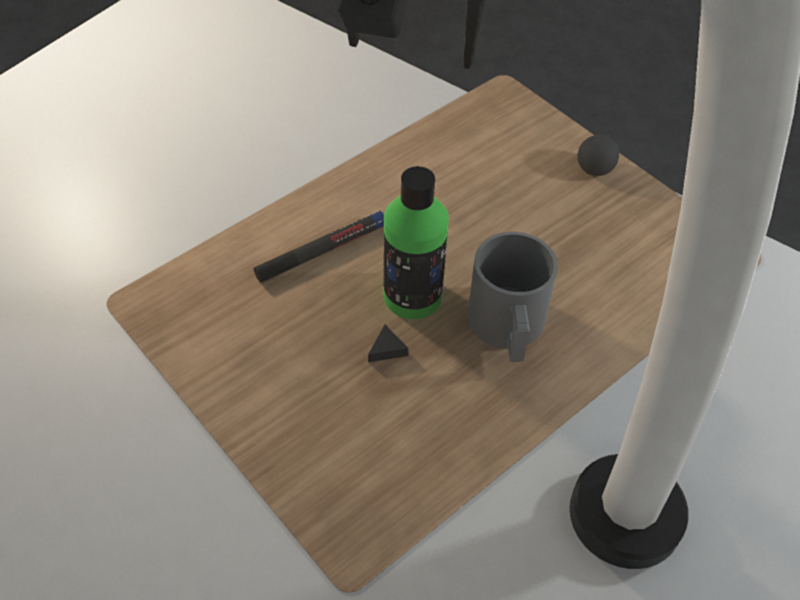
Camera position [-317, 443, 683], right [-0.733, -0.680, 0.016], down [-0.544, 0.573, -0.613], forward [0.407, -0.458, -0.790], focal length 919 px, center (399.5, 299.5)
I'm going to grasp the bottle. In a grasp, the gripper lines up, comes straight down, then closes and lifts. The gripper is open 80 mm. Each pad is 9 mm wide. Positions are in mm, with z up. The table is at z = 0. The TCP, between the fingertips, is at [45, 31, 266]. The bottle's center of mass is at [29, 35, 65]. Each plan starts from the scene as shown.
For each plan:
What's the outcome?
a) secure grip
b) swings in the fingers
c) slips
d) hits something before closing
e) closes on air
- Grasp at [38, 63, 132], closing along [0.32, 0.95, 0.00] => d
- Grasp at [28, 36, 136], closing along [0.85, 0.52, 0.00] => a
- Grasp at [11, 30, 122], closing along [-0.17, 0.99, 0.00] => c
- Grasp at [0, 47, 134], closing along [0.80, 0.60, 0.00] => e
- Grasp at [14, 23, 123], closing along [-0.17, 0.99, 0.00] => c
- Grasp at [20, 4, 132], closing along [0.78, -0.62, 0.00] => e
